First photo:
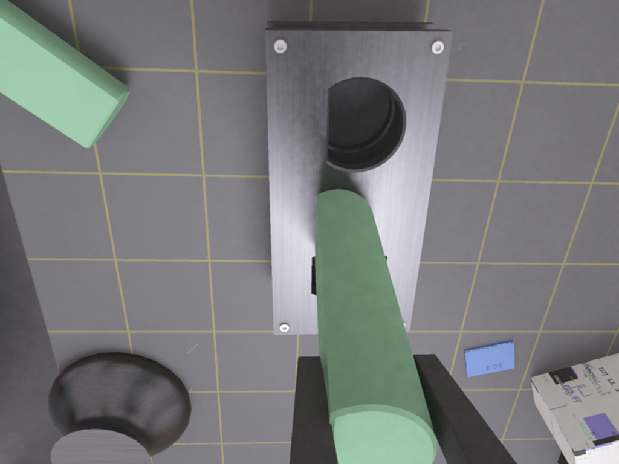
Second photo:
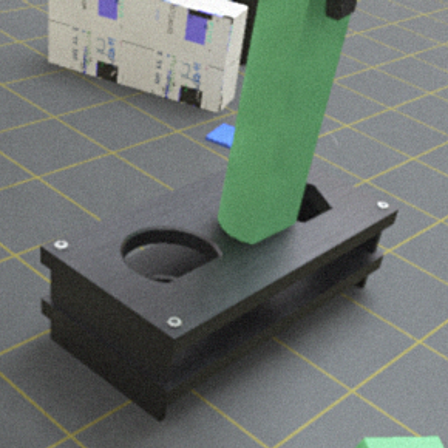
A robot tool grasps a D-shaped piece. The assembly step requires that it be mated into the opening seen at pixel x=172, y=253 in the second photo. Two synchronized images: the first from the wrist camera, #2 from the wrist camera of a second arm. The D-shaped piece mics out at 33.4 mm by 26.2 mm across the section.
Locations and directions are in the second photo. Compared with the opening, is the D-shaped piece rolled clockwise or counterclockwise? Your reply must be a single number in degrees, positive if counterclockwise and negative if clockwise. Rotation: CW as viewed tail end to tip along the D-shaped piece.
-1
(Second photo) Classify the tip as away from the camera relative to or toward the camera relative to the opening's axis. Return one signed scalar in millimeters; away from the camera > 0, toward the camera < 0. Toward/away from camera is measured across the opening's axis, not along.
+30.8
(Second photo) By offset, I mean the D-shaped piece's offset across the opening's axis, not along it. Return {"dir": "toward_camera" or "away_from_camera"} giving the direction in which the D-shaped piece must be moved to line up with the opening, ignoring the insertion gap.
{"dir": "toward_camera"}
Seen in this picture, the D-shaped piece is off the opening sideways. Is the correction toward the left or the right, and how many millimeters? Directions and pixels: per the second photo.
Toward the left, 31.8 mm
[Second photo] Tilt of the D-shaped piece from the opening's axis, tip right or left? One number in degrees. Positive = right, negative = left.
-2
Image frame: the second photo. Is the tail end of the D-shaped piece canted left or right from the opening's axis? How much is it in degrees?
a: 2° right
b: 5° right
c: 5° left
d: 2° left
a
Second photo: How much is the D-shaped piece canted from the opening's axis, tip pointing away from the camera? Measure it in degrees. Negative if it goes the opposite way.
+1
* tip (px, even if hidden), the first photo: [336, 222]
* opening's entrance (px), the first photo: [357, 127]
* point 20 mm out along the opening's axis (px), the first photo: [365, 143]
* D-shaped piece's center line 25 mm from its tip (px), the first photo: [340, 250]
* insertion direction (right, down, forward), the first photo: [-0.05, -0.49, 0.87]
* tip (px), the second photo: [257, 224]
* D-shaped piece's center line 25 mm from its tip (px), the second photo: [269, 171]
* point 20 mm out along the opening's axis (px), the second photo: [177, 208]
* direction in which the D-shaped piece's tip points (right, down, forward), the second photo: [-0.16, 0.72, 0.67]
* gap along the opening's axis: 0.5 mm
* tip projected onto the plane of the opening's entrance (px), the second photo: [256, 225]
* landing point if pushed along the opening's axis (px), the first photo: [336, 221]
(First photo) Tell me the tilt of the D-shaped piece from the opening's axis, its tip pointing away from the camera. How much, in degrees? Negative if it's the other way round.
+1
